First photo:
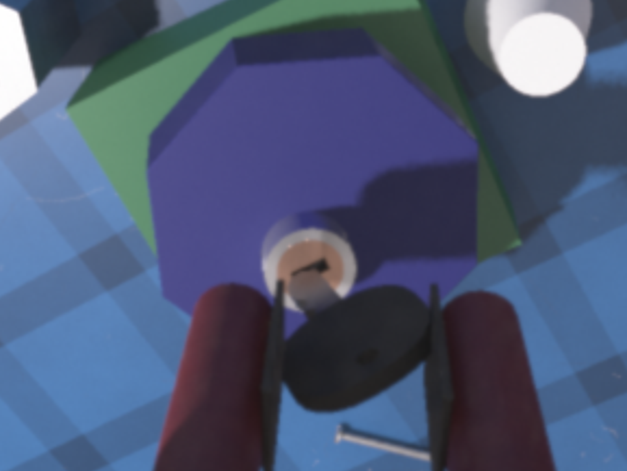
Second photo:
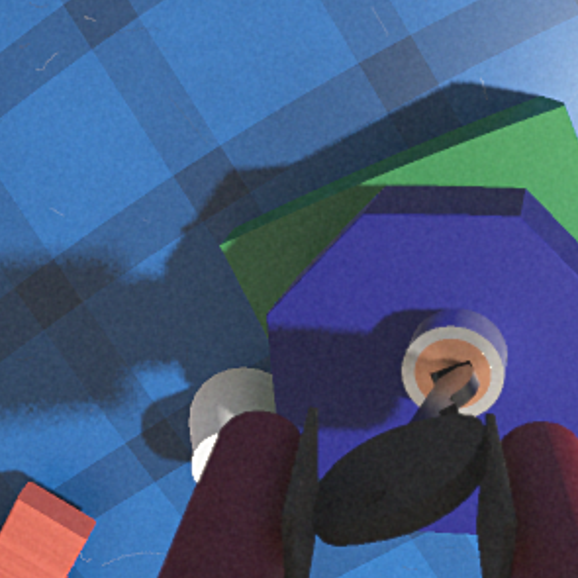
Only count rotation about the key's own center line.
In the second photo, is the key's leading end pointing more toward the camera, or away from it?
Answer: Away
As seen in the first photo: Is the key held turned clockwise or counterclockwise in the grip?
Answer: Counterclockwise
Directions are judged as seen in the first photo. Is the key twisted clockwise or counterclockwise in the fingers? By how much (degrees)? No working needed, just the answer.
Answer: Counterclockwise, 28°
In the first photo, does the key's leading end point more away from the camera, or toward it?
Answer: Away
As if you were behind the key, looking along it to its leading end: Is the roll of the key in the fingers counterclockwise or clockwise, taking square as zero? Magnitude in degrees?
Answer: Counterclockwise, 28°
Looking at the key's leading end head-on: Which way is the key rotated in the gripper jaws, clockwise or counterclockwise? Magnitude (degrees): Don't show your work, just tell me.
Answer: Clockwise, 28°
